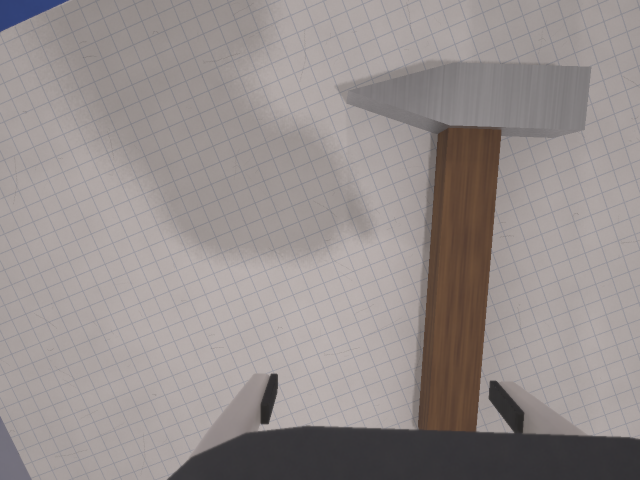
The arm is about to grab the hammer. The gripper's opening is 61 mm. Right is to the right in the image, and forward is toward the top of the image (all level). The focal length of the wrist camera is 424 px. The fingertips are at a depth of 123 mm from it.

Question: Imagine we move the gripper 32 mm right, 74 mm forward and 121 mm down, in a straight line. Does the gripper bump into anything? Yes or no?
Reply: Yes

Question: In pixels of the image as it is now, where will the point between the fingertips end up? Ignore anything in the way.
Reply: [417, 160]

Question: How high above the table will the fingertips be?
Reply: 17 mm
